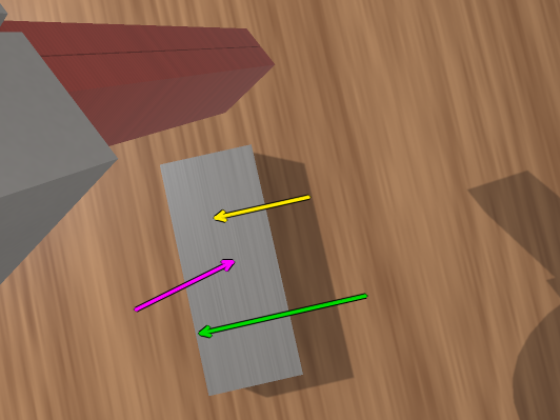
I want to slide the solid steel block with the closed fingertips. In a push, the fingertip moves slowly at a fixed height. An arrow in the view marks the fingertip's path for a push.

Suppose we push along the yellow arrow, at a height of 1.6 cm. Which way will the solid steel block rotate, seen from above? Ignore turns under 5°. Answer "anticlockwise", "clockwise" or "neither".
anticlockwise

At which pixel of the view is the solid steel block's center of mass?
(231, 265)

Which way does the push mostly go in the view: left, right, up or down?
left

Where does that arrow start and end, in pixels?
From (308, 197) to (216, 217)
